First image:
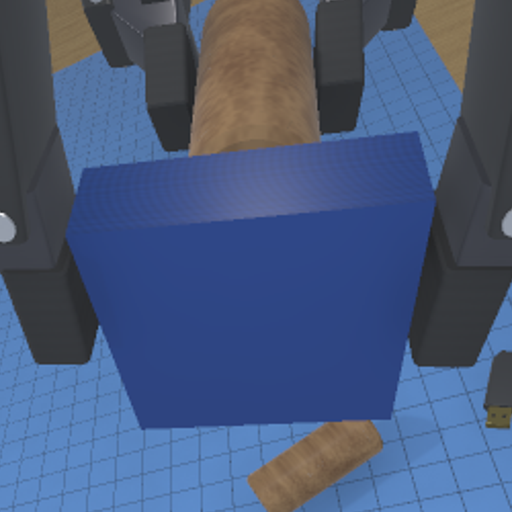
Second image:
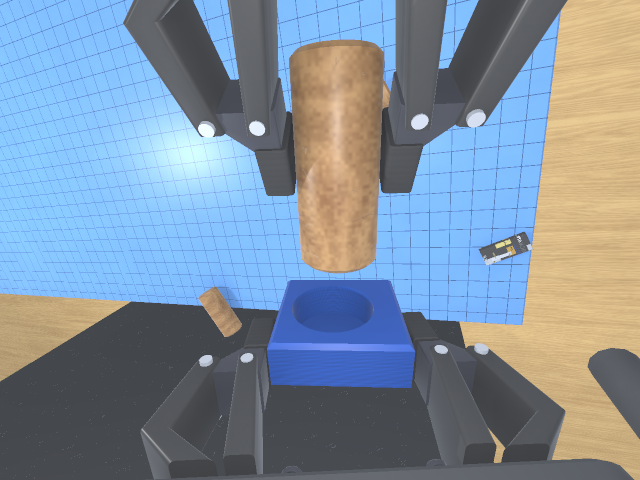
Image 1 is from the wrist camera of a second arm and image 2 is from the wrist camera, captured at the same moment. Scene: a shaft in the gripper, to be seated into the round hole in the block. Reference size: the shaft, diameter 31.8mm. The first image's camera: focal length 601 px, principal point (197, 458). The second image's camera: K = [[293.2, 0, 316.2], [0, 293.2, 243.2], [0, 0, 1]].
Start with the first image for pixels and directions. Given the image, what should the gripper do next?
Shift the shaft 2.9 mm left. Then push it straight in.

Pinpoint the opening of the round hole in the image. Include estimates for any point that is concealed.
(239, 272)

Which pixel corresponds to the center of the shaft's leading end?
(254, 199)

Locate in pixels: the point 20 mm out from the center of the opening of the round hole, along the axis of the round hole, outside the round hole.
(241, 211)

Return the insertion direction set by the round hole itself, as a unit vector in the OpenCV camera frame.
[-0.05, 0.84, -0.53]

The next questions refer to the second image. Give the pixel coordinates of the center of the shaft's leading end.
(338, 258)

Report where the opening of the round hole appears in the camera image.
(332, 306)

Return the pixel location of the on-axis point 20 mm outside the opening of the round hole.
(331, 267)

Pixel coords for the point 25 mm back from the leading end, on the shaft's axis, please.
(337, 201)

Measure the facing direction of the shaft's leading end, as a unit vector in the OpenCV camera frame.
[0.04, 0.93, 0.37]

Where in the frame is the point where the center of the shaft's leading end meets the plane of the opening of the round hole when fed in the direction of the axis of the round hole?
(338, 306)

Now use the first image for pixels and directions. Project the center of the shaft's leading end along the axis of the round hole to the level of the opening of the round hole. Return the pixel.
(253, 271)

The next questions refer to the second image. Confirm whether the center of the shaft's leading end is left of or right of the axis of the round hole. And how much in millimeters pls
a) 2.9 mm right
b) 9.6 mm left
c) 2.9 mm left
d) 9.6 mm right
a

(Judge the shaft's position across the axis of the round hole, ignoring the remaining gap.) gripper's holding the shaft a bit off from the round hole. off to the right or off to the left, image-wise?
to the right
